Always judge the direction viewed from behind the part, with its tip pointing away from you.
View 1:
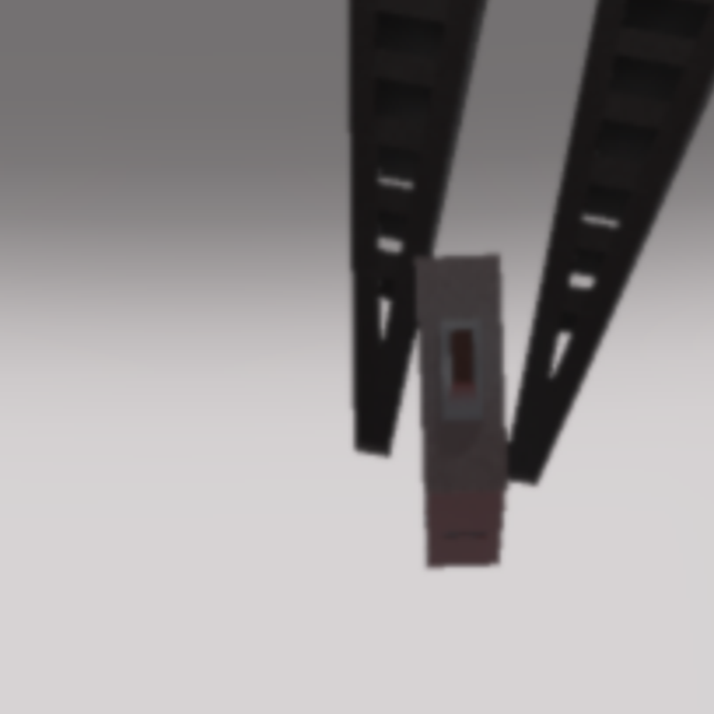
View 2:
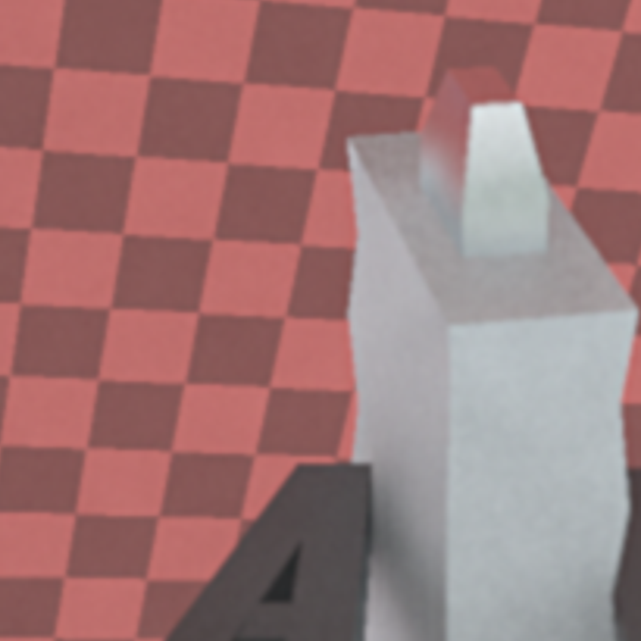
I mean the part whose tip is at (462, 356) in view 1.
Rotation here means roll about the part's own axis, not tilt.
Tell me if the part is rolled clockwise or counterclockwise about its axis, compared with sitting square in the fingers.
clockwise
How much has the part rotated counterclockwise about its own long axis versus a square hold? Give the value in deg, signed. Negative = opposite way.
-13
